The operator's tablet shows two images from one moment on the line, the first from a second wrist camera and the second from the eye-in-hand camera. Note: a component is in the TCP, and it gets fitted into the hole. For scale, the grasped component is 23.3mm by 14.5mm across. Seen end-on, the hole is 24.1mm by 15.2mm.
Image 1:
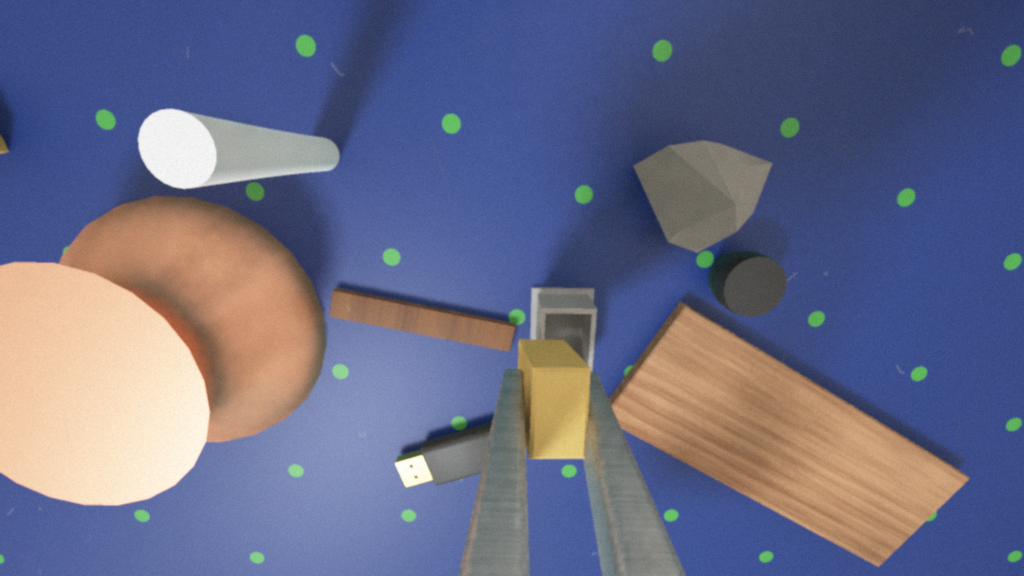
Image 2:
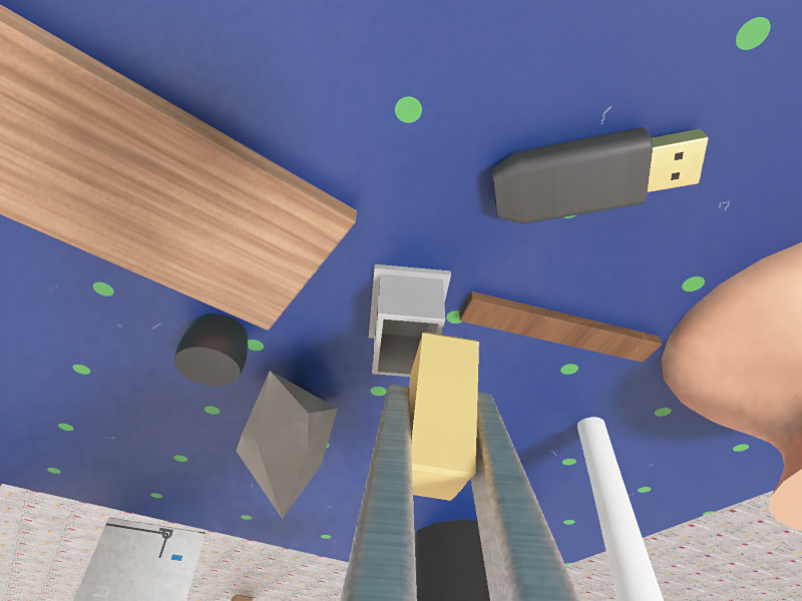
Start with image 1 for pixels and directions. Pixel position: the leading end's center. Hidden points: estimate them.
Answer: [539, 374]
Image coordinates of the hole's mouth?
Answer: [566, 347]
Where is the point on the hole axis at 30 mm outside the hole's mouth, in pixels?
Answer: [581, 392]
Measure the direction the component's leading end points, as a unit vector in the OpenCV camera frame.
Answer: [-0.09, -0.10, 0.99]
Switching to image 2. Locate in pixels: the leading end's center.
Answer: [442, 355]
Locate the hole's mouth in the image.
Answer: [406, 349]
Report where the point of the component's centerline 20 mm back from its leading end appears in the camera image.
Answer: [437, 425]
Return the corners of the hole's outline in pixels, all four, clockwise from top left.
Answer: [383, 319], [438, 323], [426, 375], [377, 371]
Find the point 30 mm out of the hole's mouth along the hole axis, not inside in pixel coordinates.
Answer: [404, 443]
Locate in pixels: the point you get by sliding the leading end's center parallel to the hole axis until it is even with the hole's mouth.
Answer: [441, 337]
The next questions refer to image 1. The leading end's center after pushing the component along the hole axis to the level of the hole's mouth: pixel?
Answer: [538, 365]
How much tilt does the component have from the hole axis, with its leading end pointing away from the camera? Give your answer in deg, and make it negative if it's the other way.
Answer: 9.2
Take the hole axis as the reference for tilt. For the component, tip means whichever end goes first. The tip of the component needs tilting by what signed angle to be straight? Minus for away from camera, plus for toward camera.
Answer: +9.2°
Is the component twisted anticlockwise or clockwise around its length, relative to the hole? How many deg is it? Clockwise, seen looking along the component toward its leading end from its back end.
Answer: 1.4° clockwise
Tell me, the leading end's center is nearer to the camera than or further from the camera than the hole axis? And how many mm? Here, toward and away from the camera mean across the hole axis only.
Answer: 4.0 mm further
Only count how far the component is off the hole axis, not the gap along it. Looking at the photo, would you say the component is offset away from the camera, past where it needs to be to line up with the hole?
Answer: Yes
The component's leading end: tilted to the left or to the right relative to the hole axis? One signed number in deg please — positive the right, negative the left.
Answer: -6.7
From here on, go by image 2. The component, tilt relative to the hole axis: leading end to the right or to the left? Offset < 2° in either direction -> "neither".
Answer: right
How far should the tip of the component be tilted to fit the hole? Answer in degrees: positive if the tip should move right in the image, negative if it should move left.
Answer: -5.6°
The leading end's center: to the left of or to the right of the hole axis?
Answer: right
